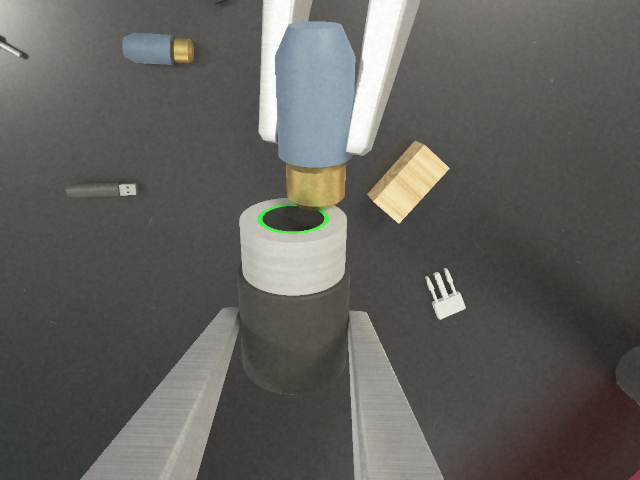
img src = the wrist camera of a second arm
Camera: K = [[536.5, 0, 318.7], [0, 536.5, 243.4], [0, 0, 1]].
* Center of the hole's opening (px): (293, 218)
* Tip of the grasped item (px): (315, 201)
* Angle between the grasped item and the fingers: 27.7 deg
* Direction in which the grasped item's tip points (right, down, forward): [0.00, 0.87, 0.49]
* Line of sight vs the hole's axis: 65.4 deg
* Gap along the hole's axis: 1 mm
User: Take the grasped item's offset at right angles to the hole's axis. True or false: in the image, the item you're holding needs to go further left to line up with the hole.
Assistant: True
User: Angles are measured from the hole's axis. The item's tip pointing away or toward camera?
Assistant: away
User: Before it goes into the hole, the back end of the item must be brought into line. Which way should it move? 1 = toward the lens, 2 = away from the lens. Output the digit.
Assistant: 2
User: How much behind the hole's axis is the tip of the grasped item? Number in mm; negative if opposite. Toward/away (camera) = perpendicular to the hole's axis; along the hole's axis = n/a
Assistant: 9
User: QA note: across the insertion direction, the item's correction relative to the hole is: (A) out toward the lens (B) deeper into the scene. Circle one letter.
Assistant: A
